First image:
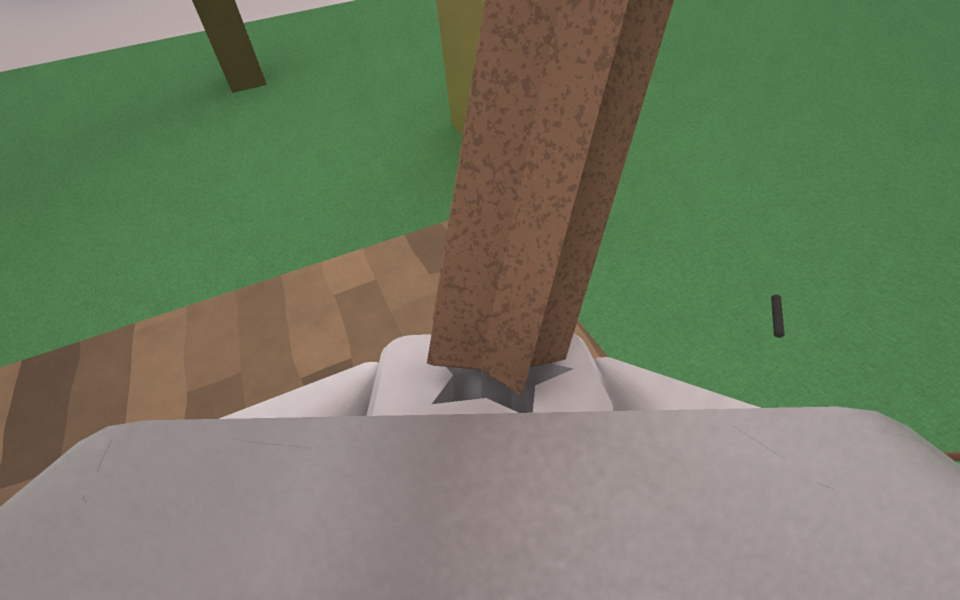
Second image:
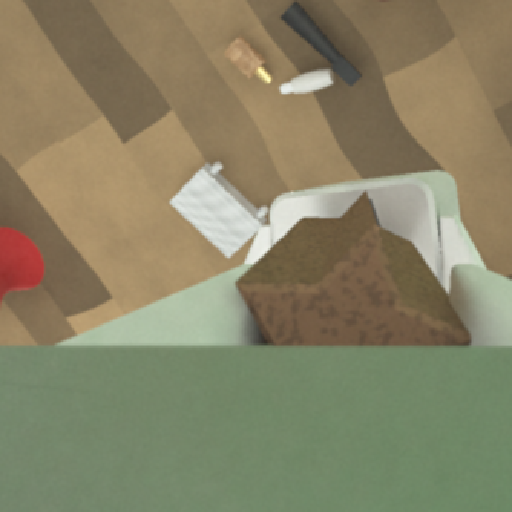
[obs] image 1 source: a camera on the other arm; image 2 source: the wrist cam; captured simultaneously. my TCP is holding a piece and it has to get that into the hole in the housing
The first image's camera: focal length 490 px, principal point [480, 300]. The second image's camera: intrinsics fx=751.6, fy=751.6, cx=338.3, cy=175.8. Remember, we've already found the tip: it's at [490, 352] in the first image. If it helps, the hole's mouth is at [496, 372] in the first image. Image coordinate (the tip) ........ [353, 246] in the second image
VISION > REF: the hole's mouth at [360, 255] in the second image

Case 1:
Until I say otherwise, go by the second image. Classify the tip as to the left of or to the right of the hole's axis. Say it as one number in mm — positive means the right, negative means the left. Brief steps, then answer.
Tip at [353, 246], hole at [360, 255]
Gap along the axis ≈ 3.6 mm
Pushed straight in, it lands at [355, 245]
Its miss has a component of 4.5 px to the left
Scale that way ≈ 3.19 px/mm
Offset = 4.5 / 3.19 = 1.4 mm
Answer: -1.4
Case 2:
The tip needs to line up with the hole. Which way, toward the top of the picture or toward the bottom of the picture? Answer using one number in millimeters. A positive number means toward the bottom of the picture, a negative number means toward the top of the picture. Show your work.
Tip at [353, 246], hole at [360, 255]
Gap along the axis ≈ 3.6 mm
Pushed straight in, it lands at [355, 245]
Its miss has a component of 10.0 px toward the top of the picture
Scale that way ≈ 3.25 px/mm
Offset = 10.0 / 3.25 = 3.1 mm
Answer: 3.1
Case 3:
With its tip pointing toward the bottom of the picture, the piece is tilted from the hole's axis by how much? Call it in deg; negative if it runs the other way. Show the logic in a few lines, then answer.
Tip at [353, 246]
50 mm back along its center line: [351, 270]
If it were straight, that would be at [308, 273]
The difference has a component of 3.7 px toward the top of the picture
At about 4.2 px/mm, that's 3.7 / 4.2 = 0.9 mm
Its back end leans asin(0.9 / 50) = 1° that way, so its tip points toward the bottom of the picture
Answer: 1
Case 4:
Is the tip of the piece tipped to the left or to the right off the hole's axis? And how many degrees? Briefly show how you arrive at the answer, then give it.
Tip at [353, 246]
50 mm back along its center line: [351, 270]
If it were straight, that would be at [308, 273]
The difference has a component of 42.1 px to the right
At about 4.1 px/mm, that's 42.1 / 4.1 = 10.3 mm
Its back end leans asin(10.3 / 50) = 12° that way, so its tip points to the left
Answer: 12° left
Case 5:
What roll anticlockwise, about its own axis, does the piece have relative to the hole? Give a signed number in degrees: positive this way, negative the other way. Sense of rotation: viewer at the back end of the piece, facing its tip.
-2
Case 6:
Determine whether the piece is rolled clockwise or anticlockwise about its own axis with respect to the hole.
clockwise
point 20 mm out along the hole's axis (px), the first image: [495, 292]
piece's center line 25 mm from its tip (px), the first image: [513, 251]
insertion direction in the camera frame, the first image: [0.02, 0.91, 0.41]
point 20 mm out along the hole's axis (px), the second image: [345, 265]
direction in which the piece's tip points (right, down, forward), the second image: [0.03, -0.02, 1.00]
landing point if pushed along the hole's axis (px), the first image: [490, 365]
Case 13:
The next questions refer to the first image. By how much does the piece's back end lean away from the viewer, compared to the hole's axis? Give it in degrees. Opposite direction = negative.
0
